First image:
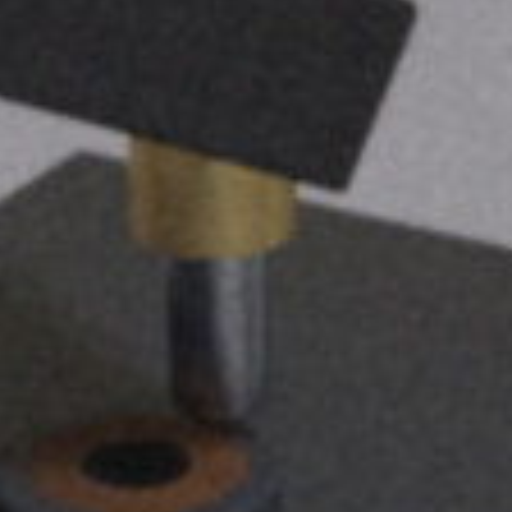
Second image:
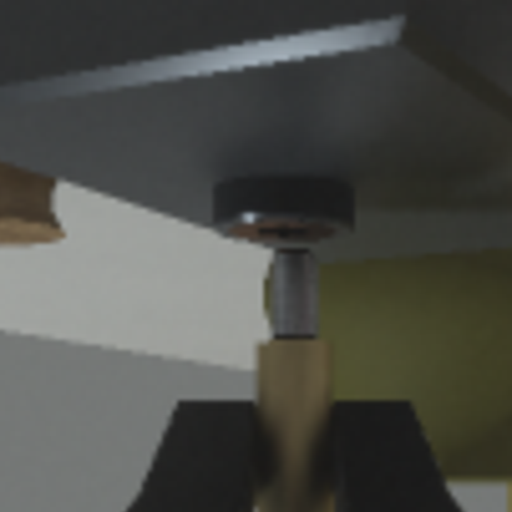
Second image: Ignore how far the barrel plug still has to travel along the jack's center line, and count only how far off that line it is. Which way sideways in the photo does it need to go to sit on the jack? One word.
left

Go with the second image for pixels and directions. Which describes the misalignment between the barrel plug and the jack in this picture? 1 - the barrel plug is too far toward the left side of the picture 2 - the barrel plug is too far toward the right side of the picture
2

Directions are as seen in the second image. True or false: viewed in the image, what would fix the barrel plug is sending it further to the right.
False

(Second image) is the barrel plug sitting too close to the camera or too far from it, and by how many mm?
too far from the camera, 6.1 mm

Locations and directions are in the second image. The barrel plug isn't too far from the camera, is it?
Yes, it is.
